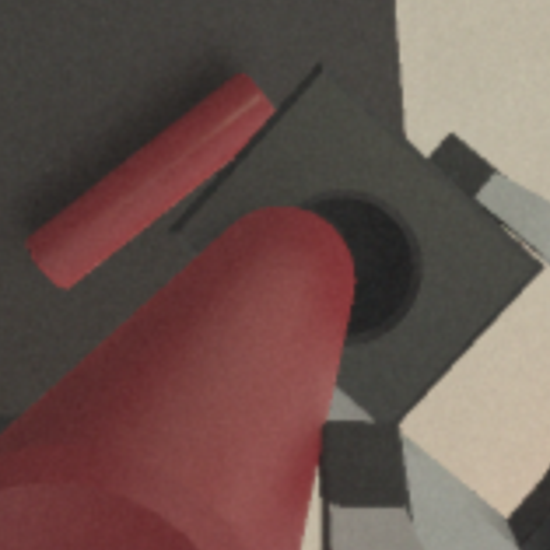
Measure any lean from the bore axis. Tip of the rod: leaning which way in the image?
Right
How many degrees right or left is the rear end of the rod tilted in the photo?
7° left.
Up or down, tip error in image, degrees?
Up 4°
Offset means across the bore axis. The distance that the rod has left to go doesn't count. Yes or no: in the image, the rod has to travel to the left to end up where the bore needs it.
No
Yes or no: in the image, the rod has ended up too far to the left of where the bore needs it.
Yes
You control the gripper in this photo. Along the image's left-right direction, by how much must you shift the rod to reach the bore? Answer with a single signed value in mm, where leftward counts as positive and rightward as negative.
-13.5 mm
